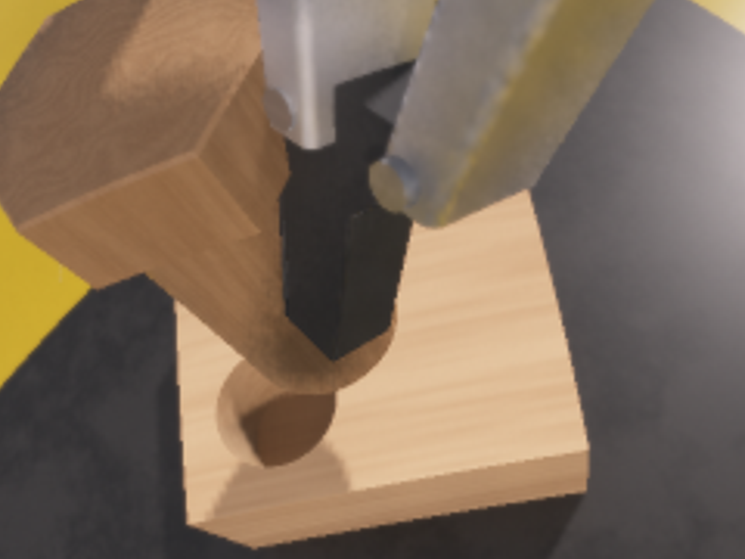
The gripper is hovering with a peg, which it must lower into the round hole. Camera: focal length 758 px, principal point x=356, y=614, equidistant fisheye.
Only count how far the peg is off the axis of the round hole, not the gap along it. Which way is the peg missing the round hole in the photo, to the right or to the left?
It's missing it to the right.
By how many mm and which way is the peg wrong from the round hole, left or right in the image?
19.1 mm right
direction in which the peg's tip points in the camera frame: [0.28, 0.06, 0.96]
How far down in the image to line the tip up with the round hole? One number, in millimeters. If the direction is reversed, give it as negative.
4.3
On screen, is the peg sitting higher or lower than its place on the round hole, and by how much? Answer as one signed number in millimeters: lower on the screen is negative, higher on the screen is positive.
+4.3 mm
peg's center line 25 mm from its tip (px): x=271, y=260
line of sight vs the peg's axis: 31°
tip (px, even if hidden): x=324, y=327
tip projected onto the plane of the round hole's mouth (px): x=361, y=374
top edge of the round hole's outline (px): x=276, y=344
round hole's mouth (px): x=274, y=404
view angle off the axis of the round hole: 30°
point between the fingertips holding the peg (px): x=253, y=244
